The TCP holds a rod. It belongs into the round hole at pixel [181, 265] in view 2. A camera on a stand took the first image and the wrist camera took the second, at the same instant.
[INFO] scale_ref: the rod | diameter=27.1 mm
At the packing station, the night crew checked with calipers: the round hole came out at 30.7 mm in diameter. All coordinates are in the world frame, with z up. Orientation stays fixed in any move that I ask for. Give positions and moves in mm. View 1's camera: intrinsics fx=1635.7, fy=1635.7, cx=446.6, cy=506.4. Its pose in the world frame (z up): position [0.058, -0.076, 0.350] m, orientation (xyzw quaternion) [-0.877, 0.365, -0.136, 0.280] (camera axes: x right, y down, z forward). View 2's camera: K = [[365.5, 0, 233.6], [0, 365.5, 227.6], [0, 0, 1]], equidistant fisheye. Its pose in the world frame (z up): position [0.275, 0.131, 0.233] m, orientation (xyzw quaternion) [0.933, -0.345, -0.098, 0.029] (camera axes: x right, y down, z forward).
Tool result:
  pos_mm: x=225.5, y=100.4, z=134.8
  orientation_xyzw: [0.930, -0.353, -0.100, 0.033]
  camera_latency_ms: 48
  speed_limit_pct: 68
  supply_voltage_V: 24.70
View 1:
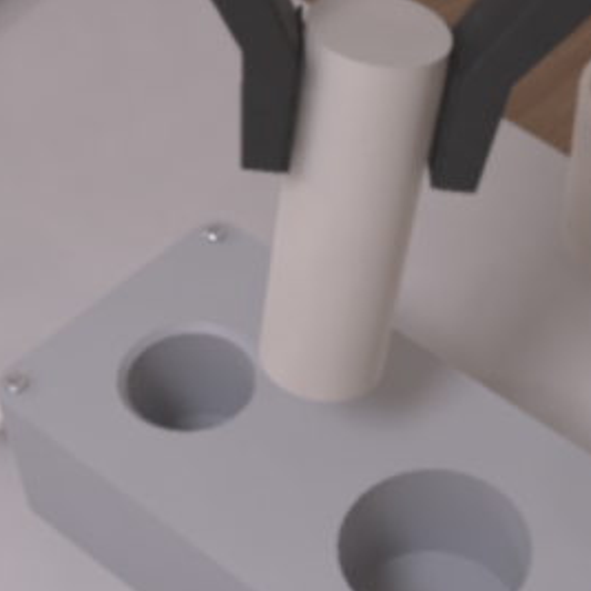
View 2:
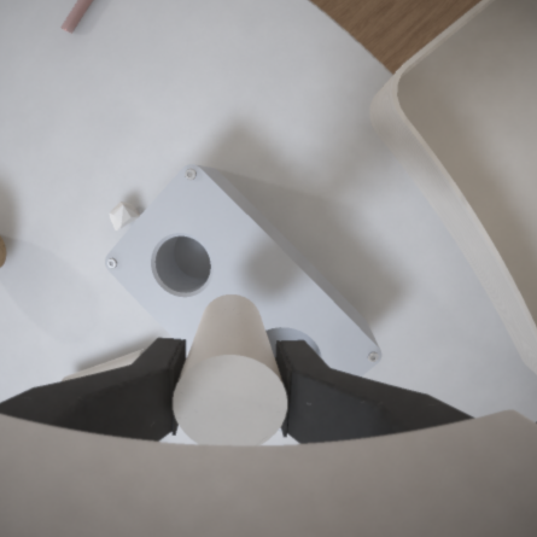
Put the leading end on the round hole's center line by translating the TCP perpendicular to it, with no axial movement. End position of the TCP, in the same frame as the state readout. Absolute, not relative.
x=215.2, y=135.3, z=134.8
